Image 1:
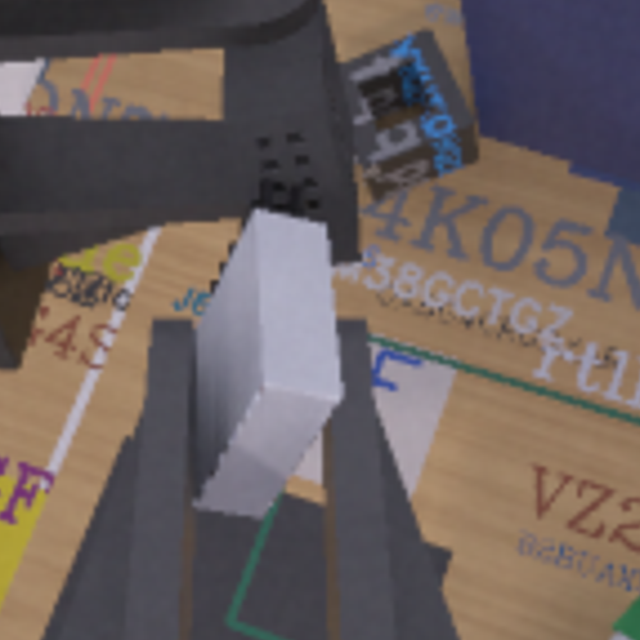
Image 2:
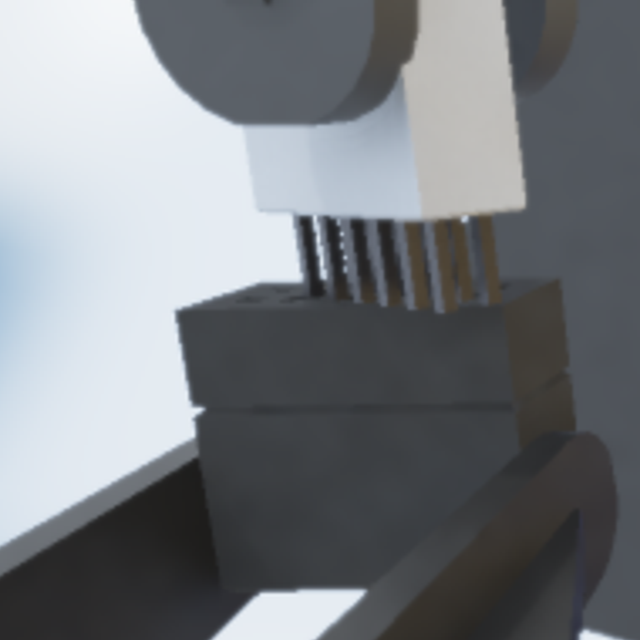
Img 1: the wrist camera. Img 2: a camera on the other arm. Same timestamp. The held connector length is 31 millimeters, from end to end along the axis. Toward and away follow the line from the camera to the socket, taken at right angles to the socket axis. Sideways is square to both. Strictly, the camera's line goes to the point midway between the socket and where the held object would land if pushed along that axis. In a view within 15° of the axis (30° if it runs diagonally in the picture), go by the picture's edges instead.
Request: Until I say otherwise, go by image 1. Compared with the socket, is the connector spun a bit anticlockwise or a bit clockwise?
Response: clockwise
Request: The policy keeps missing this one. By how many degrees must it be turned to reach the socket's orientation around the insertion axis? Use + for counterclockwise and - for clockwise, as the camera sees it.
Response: 31.9°
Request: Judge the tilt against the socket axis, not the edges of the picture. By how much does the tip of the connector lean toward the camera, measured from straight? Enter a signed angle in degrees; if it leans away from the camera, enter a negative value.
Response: -1.8°
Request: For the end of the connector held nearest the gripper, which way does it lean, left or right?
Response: right
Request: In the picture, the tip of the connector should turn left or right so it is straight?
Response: right
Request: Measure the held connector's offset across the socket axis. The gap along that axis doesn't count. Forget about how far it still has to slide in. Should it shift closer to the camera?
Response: Yes
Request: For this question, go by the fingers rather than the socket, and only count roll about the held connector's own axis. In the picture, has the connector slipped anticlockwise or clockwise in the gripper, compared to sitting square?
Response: clockwise
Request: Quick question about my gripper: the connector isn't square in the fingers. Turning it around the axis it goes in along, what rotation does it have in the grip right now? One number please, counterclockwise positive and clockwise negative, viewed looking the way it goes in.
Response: -19.7°
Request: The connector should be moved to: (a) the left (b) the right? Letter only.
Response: b
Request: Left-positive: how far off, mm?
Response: 5 mm
